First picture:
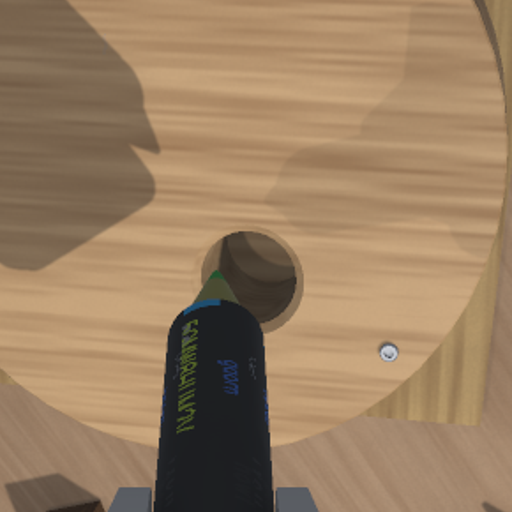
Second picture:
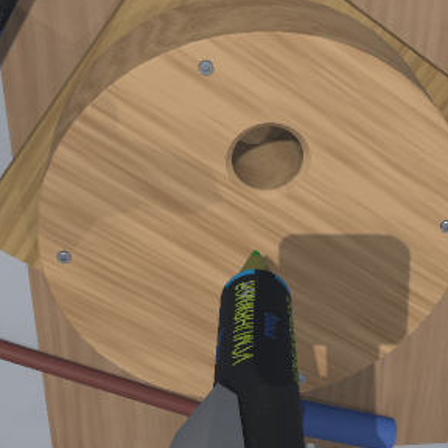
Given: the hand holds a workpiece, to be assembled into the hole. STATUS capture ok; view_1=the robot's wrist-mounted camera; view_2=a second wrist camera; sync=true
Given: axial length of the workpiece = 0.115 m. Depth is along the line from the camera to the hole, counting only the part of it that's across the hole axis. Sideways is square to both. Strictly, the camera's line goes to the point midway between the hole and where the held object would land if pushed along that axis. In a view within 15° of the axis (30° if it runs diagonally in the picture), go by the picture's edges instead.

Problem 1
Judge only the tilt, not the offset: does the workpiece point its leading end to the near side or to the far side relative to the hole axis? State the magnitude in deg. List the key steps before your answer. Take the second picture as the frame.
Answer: If it were straight, the workpiece would be seen about 34° from end-on
It's seen about 23° from end-on
Its back end leans 34 - 23 = 11° to the near side, so its leading end points to the far side
Answer: Far side, 11 deg

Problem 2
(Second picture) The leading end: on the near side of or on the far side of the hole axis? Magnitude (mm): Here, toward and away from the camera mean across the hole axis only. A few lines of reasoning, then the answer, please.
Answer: The second picture: leading end at [255, 253], hole at [268, 161]
The first picture: leading end at [216, 274], hole at [246, 281]
Let g be the gap along the axis, d the offset away from the second picture's camera, and s the offset to the right in the second picture
s ≈ -8.8 mm
In the second picture it looks 23.4 mm out along the axis: 0.48 g + 0.88 d + 0.03 s = 23.4
In the first picture it looks -5.8 mm across the axis (right is positive): -0.96 d - 0.27 s = -5.8
Solving: g = 33.7 mm, d = 8.5 mm
Answer: Far side, 8.5 mm

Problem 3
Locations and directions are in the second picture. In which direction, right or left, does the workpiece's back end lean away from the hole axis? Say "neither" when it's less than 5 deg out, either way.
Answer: neither

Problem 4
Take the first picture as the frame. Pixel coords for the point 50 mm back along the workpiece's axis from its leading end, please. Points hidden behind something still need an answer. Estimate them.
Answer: [215, 399]

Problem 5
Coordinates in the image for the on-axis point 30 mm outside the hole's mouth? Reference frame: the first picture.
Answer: [221, 327]

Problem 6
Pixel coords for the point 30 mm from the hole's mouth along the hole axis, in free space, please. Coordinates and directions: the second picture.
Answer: [280, 213]

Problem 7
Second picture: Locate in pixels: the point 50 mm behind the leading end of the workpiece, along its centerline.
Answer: [256, 341]

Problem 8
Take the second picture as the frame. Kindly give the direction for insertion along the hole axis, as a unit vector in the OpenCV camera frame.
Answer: [-0.10, -0.52, 0.85]

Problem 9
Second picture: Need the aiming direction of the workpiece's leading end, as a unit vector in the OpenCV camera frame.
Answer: [0.00, -0.35, 0.94]

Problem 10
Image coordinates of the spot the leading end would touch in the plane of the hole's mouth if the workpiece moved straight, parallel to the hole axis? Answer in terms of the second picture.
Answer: [244, 191]

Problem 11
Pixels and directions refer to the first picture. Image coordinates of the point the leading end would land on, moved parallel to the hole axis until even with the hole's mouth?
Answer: [246, 227]
